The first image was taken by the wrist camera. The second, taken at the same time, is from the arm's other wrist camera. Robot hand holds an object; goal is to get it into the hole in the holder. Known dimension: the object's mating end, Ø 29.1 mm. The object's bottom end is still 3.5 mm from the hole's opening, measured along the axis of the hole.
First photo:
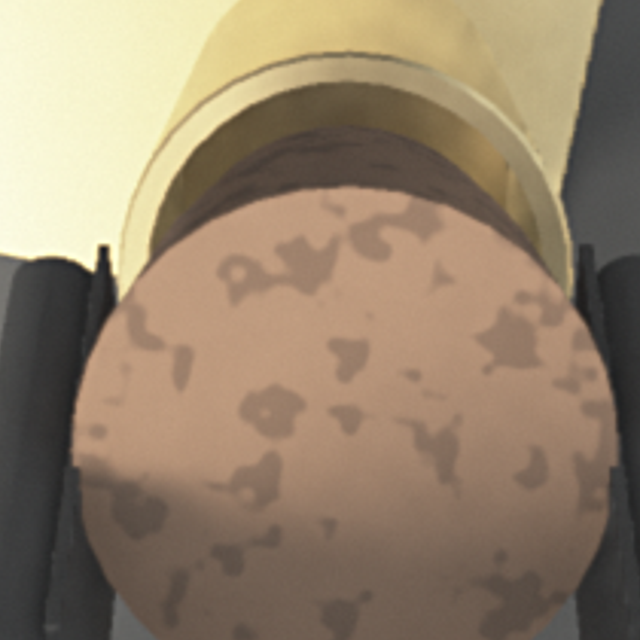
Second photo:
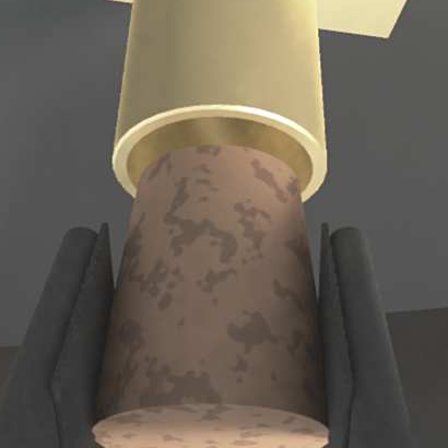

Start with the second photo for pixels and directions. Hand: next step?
It's lined up and straight, so slide it straight in.
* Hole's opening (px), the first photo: (345, 277)
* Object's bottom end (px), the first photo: (345, 294)
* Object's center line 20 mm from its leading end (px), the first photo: (345, 369)
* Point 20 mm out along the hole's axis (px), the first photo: (345, 351)
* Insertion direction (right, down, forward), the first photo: [-0.01, -0.17, 0.98]
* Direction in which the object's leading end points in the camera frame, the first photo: [-0.01, -0.17, 0.99]
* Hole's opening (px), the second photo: (220, 172)
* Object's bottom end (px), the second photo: (219, 189)
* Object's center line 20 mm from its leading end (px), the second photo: (215, 309)
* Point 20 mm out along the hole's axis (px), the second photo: (216, 287)
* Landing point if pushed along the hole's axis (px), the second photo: (219, 170)
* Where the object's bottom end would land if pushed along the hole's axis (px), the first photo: (345, 283)
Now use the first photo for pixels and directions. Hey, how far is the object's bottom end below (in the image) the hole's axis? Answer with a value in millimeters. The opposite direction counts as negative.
0.4
